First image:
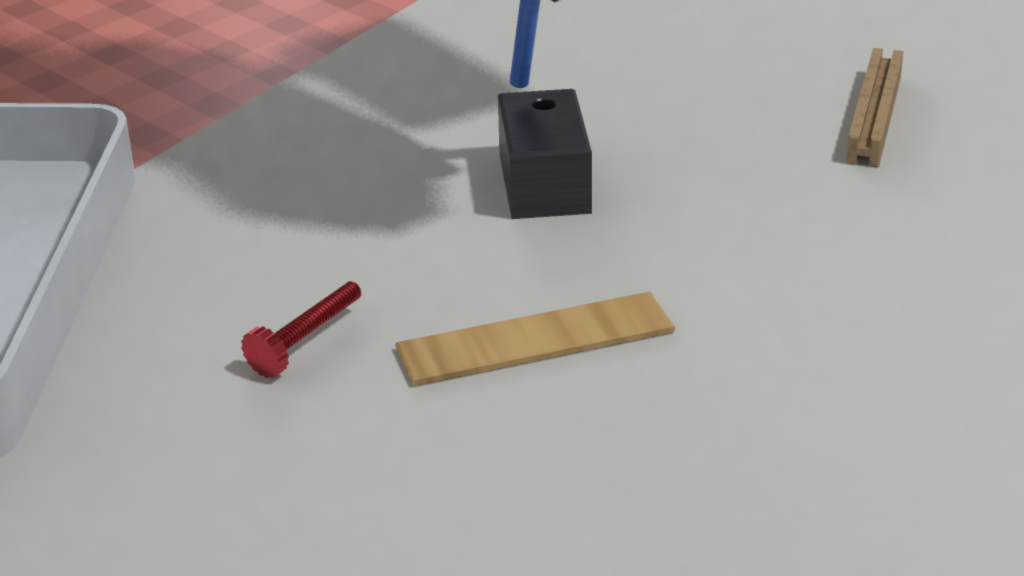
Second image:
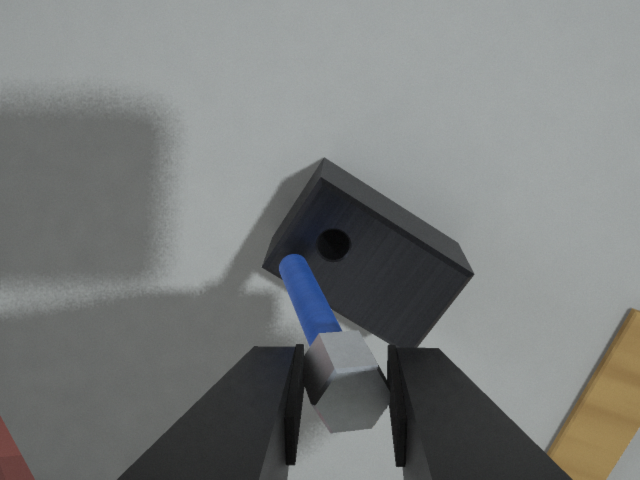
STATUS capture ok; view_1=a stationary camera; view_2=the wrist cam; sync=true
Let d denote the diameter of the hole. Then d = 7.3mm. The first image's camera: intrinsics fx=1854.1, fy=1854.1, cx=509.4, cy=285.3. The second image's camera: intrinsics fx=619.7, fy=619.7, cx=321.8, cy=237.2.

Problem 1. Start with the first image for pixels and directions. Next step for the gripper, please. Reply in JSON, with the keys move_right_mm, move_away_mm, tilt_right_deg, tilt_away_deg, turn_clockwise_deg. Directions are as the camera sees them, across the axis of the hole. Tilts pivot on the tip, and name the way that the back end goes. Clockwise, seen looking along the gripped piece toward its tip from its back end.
{"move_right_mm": 7.9, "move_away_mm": -5.0, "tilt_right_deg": -7, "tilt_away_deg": 14, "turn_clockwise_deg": 0}
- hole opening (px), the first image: (543, 104)
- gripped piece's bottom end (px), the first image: (519, 83)
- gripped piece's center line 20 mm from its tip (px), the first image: (525, 35)
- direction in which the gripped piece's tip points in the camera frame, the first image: [-0.10, 0.67, 0.73]
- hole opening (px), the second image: (333, 245)
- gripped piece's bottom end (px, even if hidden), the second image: (292, 266)
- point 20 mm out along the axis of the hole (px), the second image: (331, 279)
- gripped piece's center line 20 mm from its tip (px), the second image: (312, 308)
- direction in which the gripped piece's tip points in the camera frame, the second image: [-0.23, -0.36, 0.90]
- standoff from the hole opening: 5 mm
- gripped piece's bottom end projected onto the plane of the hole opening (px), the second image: (294, 257)
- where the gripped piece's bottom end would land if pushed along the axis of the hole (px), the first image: (519, 97)
